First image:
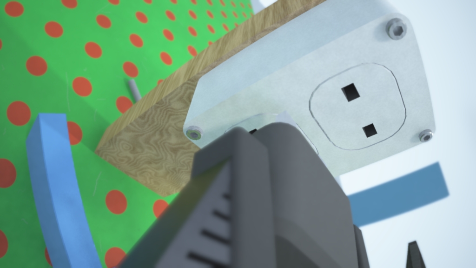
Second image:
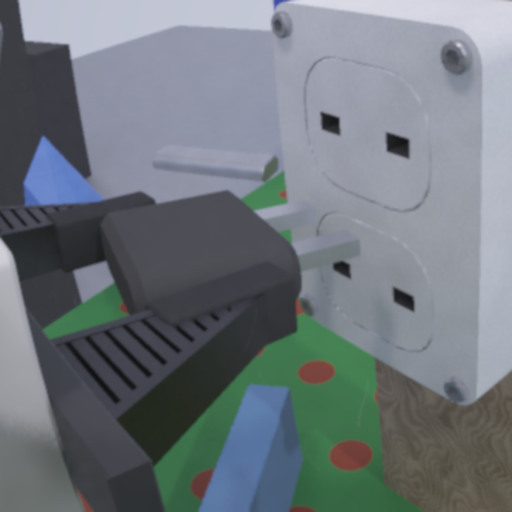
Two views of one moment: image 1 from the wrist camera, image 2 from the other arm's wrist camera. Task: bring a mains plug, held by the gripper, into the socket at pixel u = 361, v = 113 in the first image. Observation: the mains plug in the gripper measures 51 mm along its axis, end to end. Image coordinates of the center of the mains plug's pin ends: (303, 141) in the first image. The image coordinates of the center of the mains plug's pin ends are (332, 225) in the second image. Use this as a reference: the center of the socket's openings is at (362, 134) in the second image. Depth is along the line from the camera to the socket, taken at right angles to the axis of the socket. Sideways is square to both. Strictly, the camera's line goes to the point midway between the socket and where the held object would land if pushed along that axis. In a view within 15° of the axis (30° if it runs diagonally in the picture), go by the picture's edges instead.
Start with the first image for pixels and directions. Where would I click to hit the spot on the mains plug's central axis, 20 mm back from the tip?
(304, 180)

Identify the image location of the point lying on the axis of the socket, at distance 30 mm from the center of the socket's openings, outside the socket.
(382, 183)

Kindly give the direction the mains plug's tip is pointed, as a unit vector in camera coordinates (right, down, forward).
[0.18, -0.56, 0.81]

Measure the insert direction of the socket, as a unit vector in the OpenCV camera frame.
[0.08, -0.73, 0.67]

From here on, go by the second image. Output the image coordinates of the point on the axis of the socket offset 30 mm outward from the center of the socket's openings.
(251, 175)

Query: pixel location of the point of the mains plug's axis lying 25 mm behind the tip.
(232, 249)

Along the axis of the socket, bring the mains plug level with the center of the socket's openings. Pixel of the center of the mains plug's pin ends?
(352, 215)

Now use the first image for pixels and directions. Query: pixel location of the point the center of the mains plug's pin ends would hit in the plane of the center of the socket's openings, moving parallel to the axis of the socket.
(302, 128)

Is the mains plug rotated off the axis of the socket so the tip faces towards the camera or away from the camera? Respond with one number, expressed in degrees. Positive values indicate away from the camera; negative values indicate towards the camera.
14

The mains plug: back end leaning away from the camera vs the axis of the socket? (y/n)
no

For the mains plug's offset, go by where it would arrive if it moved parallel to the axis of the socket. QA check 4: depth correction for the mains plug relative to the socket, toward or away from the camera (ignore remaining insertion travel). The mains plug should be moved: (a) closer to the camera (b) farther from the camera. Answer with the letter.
a

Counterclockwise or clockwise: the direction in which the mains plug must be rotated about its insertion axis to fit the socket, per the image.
clockwise

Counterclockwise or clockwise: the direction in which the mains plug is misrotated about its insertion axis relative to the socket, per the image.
counterclockwise

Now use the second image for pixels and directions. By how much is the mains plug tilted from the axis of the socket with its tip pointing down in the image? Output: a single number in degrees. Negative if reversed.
10

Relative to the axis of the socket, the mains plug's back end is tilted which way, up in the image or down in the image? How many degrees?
10° up
